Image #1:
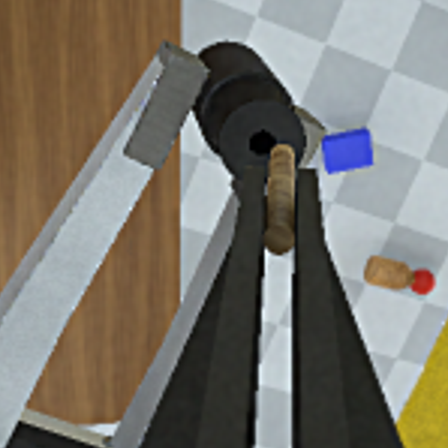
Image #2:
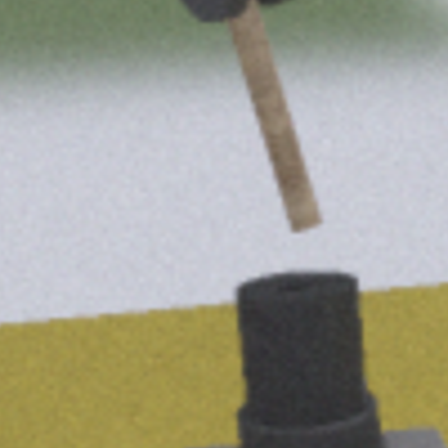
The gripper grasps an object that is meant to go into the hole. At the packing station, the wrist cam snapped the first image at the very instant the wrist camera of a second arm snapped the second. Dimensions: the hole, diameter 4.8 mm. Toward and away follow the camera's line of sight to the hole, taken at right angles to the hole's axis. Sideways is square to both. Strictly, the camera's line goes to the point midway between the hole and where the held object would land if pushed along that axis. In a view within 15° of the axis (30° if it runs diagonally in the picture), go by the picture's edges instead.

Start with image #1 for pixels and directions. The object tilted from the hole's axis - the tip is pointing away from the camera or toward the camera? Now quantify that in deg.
away, 9°
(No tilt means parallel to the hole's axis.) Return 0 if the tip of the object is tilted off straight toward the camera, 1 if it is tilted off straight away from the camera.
1
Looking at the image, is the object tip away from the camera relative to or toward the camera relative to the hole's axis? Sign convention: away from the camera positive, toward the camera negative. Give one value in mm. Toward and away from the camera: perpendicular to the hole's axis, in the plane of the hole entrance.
1.4
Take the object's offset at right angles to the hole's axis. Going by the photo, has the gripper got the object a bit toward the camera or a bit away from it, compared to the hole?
A bit away from the camera, 1.4 mm.
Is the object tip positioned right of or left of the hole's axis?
right
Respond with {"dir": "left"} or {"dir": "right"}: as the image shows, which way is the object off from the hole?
{"dir": "right"}
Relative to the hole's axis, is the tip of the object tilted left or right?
right
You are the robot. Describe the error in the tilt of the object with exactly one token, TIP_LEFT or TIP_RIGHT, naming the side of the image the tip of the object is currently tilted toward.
TIP_RIGHT
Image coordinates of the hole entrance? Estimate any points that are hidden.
[262, 143]
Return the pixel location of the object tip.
[282, 156]
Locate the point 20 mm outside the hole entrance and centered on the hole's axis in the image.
[282, 176]
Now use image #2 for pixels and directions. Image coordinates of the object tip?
[307, 226]
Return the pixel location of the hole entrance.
[296, 285]
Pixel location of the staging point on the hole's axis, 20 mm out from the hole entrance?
[283, 140]
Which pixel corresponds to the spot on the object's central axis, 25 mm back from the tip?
[252, 48]
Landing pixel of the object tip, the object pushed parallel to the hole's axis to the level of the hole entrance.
[311, 282]
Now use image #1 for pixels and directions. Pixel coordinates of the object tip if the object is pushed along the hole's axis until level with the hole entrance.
[274, 143]
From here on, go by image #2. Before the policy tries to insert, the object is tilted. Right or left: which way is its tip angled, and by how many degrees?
Right, 12 degrees
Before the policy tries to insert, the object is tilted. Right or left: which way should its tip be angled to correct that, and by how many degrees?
Left, 12 degrees
